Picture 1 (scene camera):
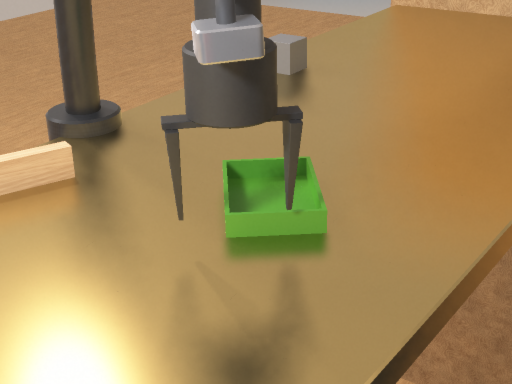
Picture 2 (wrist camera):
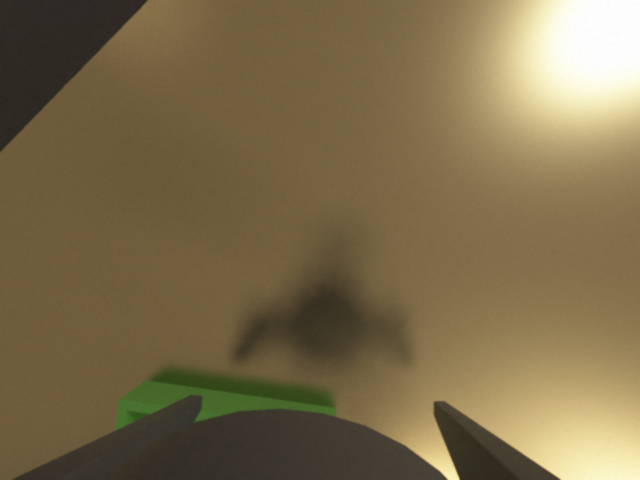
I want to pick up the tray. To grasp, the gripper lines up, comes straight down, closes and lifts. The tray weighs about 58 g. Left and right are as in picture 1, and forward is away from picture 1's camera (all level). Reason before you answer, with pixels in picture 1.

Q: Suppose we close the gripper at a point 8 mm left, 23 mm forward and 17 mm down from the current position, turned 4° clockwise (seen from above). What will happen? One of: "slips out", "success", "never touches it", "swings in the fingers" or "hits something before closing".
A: Open fingertips: [178, 223] and [277, 216]
Their height above the table: 11 mm
Way in: clear.
The fingers overlap it by 11 mm from their tips.
Width at the pads: 4 mm
Once gripped, the pads press on it head-on.
Weight: about 58 g
Center of mass: [271, 198], 66 mm horizontally from the middle of where it's gripped
The pads can hold that.
Answer: success
